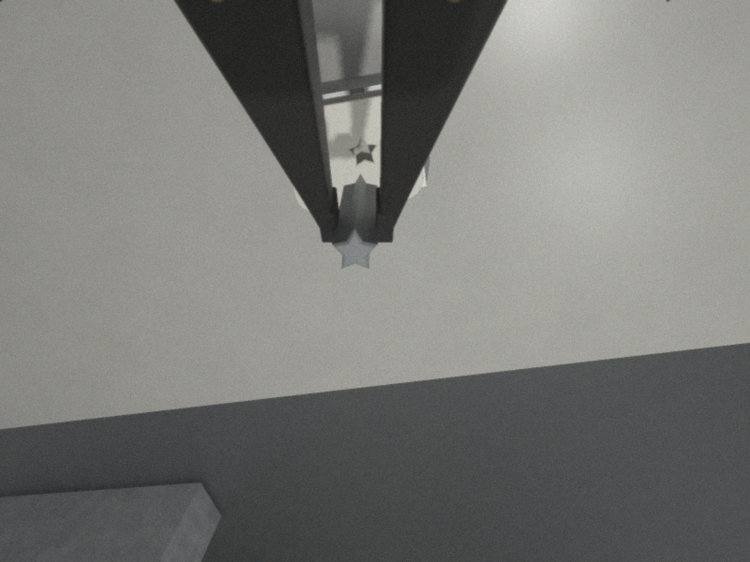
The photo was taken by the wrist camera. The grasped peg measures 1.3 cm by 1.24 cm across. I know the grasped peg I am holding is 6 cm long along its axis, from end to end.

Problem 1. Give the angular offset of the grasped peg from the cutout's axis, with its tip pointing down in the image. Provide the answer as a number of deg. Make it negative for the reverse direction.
1
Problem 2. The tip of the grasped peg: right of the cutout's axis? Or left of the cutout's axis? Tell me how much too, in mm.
Right, 0.6 mm
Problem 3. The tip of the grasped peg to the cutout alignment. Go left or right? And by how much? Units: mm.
Left, 0.6 mm
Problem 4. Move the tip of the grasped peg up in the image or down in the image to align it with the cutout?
Down
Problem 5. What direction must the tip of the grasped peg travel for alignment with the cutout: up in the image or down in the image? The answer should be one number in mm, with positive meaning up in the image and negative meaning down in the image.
-6.2
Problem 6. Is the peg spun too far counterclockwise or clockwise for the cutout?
Clockwise
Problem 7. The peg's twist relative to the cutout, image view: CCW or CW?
CW
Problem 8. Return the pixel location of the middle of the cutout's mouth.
(363, 152)
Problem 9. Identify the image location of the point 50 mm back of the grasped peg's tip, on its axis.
(356, 238)
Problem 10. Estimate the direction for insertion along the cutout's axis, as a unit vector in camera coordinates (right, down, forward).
[0.00, -0.48, 0.88]
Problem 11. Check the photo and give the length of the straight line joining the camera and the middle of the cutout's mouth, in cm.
28.1 cm
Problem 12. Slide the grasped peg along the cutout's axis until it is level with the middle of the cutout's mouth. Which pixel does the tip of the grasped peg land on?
(364, 140)
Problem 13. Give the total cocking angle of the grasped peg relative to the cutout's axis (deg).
1°
